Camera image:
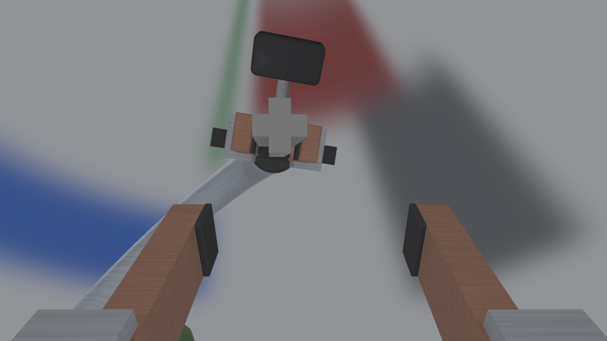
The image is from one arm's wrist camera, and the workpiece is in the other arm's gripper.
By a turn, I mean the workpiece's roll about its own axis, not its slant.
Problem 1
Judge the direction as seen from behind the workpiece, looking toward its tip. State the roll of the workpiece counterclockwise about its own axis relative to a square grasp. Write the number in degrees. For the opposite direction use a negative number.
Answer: -9
